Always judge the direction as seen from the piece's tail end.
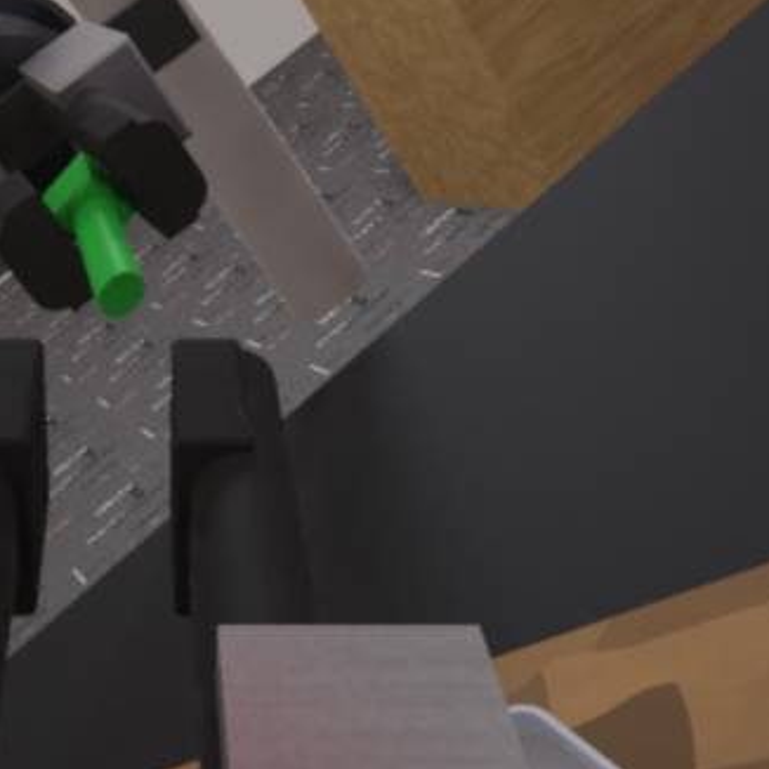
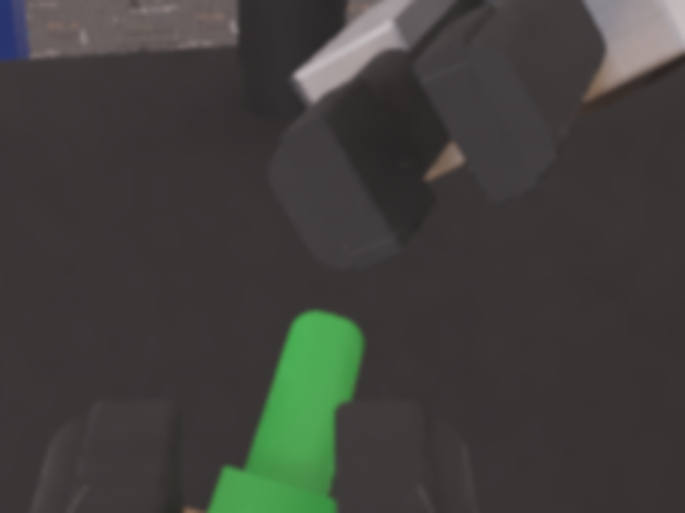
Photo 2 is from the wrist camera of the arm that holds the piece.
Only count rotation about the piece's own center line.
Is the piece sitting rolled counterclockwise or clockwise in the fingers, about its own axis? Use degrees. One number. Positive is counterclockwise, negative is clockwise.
-15
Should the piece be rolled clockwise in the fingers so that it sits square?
No
